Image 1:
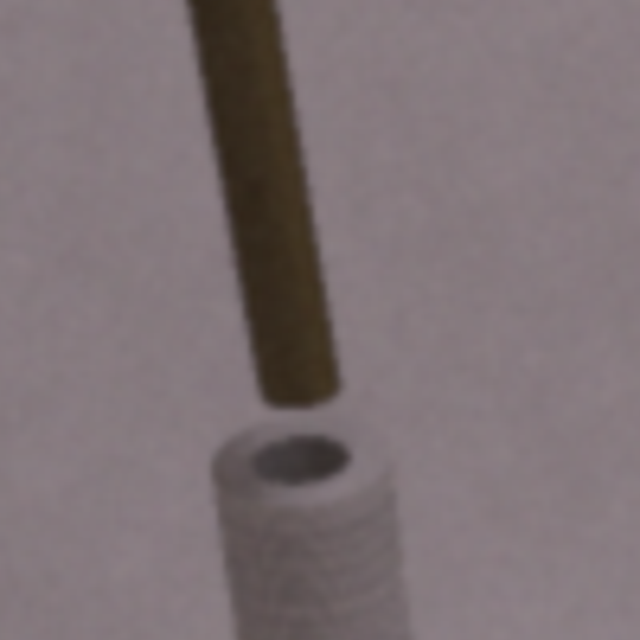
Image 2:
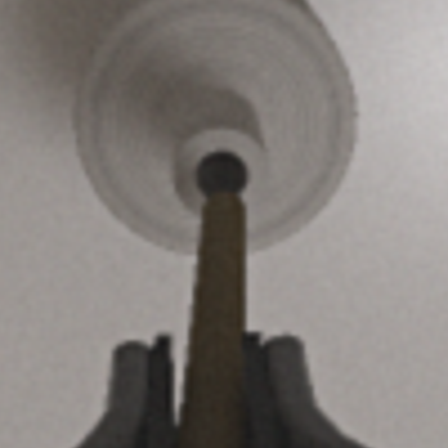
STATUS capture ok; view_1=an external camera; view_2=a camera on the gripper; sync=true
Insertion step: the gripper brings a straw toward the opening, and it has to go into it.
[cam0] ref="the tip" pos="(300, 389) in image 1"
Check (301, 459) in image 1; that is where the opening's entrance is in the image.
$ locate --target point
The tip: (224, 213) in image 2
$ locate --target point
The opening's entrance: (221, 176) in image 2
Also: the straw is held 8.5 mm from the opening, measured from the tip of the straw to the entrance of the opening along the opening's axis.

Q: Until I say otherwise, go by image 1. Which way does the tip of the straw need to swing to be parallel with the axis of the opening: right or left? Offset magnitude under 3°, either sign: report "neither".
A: neither
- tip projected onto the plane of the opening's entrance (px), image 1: (311, 479)

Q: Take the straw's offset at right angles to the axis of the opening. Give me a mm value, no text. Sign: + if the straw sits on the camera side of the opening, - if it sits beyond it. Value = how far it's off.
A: 3.3

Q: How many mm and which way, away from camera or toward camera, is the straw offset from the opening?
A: 3.3 mm toward the camera.
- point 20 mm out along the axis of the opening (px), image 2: (225, 213)
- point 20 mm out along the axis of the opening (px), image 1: (273, 244)
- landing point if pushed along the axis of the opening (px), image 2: (223, 197)
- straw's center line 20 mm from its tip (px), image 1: (261, 166)
